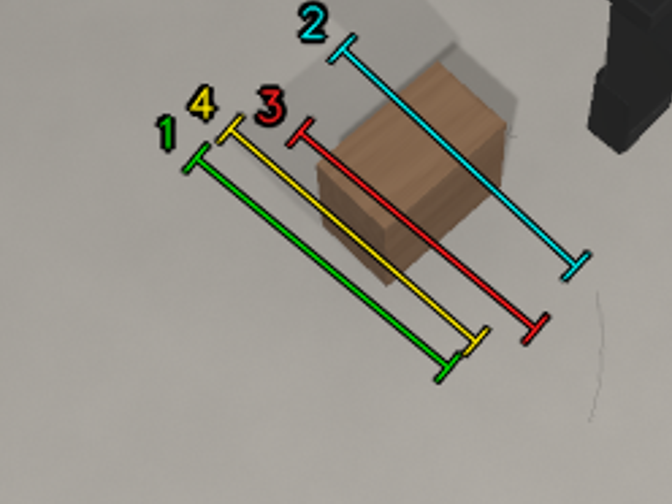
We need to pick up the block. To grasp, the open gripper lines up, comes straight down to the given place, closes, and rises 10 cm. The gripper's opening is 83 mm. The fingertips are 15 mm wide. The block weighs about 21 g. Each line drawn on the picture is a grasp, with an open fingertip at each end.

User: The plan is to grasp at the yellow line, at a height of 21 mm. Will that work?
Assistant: Yes
